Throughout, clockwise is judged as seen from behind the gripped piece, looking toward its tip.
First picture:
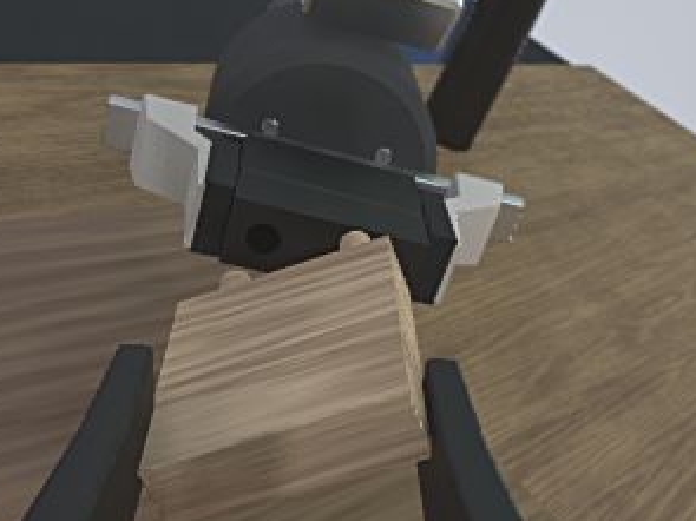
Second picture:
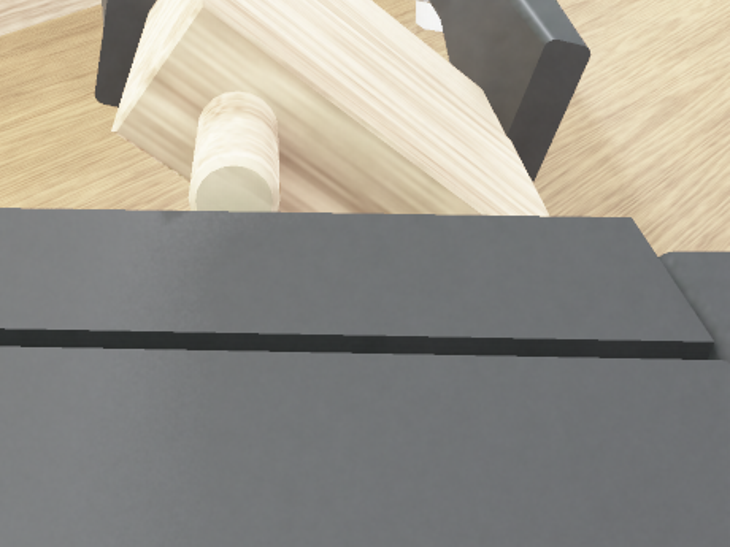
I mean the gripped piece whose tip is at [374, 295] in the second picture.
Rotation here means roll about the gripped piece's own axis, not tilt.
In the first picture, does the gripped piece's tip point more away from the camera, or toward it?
away
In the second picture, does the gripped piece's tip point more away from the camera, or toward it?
toward
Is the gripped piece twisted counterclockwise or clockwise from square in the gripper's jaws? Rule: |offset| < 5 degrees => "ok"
counterclockwise
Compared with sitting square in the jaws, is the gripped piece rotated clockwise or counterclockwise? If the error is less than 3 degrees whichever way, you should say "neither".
counterclockwise
